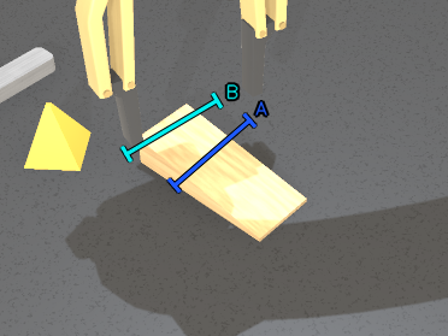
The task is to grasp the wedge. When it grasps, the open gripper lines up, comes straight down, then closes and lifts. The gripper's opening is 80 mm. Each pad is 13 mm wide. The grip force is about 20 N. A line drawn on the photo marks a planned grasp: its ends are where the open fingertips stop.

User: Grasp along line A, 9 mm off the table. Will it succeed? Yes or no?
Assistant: Yes
